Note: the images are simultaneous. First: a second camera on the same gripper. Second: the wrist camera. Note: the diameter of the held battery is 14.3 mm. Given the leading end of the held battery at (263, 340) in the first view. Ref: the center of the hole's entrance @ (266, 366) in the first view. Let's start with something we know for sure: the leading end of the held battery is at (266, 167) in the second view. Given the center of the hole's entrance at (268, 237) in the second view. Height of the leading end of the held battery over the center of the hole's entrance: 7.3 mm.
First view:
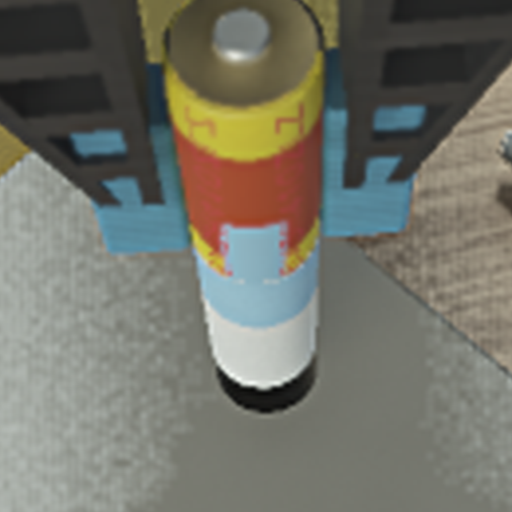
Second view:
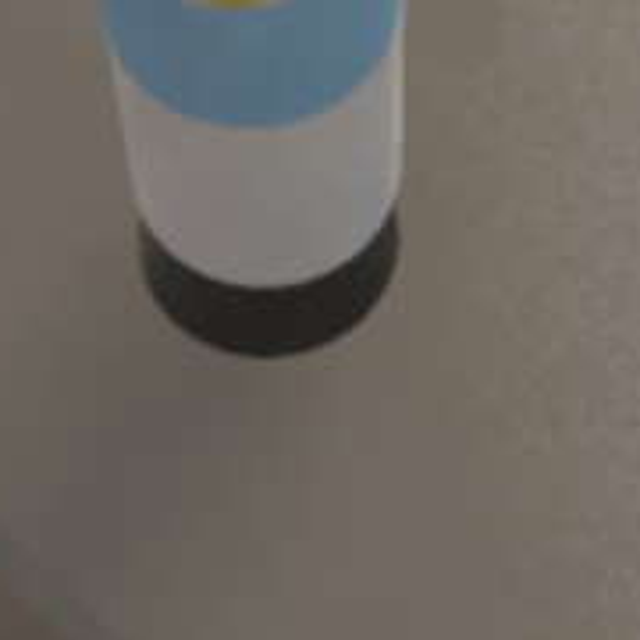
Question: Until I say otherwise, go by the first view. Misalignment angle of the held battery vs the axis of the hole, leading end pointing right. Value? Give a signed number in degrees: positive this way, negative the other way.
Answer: -0.3
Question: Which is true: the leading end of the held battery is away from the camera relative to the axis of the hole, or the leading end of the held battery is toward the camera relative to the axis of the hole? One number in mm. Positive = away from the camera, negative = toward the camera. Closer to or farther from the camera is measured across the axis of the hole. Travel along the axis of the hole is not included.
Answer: -0.1
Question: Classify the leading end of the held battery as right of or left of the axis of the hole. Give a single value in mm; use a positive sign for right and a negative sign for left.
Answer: -0.2
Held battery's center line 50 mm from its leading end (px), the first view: (242, 44)
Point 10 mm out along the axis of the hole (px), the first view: (264, 329)
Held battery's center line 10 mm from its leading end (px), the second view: (257, 59)
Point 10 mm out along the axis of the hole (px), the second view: (260, 141)
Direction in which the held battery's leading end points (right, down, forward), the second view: [0.03, 0.22, 0.97]
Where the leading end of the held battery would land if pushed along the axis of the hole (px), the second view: (271, 236)
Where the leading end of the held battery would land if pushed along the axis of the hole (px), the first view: (265, 366)
